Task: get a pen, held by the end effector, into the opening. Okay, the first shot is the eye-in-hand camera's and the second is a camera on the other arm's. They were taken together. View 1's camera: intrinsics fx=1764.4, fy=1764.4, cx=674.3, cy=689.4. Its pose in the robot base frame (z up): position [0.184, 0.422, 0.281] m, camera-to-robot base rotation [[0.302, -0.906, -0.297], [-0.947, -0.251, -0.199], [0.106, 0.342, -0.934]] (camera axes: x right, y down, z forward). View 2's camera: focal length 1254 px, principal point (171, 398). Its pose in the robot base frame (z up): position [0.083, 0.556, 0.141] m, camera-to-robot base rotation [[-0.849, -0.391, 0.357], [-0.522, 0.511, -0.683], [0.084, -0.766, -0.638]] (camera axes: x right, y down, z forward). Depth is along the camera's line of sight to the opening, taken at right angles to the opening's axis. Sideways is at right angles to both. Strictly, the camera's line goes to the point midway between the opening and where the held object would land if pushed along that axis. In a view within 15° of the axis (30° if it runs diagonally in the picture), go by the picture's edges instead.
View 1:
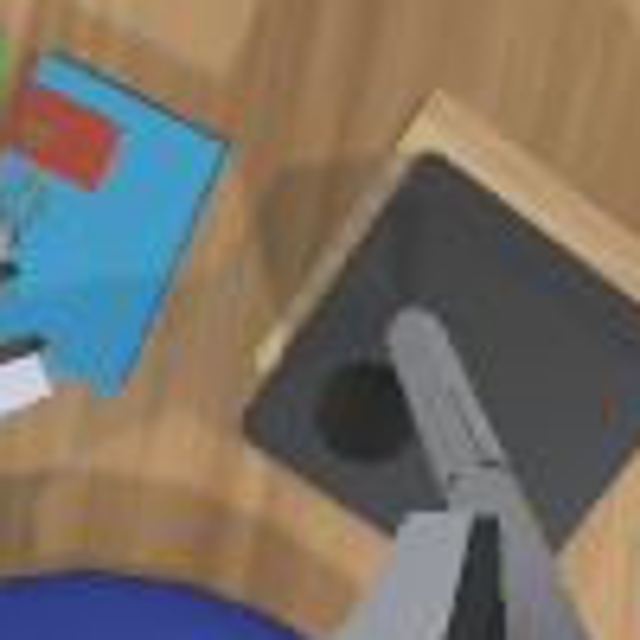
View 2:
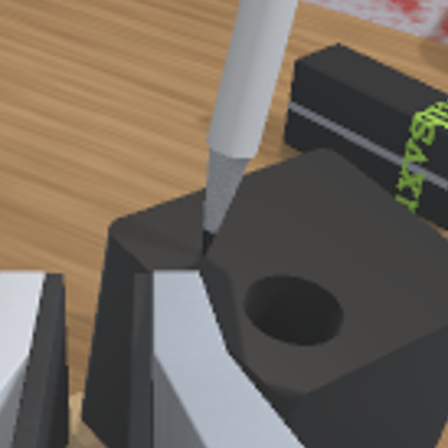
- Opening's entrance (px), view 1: (365, 413)
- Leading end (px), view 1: (403, 307)
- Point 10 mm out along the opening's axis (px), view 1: (356, 435)
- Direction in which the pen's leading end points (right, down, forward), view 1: [-0.23, -0.43, 0.87]
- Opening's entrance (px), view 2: (293, 309)
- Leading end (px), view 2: (203, 254)
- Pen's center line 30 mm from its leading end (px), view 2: (256, 48)
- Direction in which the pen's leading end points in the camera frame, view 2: [-0.21, 0.81, 0.54]
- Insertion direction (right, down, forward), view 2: [-0.16, 0.70, 0.70]
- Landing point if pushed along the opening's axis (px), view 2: (203, 255)
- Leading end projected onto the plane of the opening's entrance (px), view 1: (403, 306)

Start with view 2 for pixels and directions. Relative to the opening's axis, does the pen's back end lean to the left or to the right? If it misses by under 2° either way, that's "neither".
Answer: neither

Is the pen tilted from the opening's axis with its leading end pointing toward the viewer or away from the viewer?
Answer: Toward

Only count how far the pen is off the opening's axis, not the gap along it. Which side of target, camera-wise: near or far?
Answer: Far.

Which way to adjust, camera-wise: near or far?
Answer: Near.

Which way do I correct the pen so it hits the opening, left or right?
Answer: right

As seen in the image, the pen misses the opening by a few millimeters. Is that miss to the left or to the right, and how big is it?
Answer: To the left, 14 mm

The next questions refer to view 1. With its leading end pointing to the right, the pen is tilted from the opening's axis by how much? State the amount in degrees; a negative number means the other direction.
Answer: -10.6
